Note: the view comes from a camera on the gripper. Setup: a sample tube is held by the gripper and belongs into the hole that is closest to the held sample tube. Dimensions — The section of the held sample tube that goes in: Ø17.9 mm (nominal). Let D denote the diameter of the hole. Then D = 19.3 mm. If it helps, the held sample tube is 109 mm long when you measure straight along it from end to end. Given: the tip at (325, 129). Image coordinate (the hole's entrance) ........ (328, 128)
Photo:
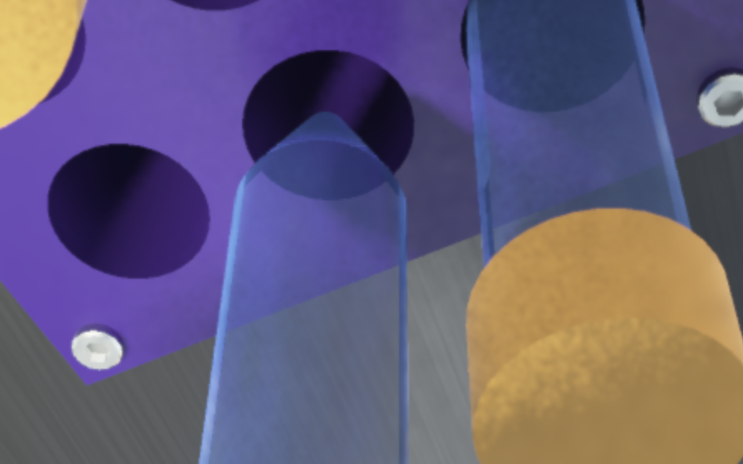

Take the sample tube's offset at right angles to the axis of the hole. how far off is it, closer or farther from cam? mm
closer, 0.6 mm

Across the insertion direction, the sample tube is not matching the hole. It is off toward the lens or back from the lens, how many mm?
Toward the lens, 0.6 mm.

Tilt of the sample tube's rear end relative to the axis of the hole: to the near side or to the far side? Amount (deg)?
0 degrees

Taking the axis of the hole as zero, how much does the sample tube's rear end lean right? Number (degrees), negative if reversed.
0
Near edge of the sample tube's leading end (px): (326, 111)
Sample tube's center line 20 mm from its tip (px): (318, 237)
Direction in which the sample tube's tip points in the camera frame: [0.04, -0.71, 0.70]
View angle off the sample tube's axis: 32 degrees
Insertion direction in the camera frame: [0.04, -0.71, 0.70]
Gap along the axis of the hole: 1.4 mm
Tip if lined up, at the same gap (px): (327, 134)
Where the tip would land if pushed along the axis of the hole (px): (325, 122)
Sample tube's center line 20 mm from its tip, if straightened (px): (319, 237)
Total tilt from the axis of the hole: 0 degrees
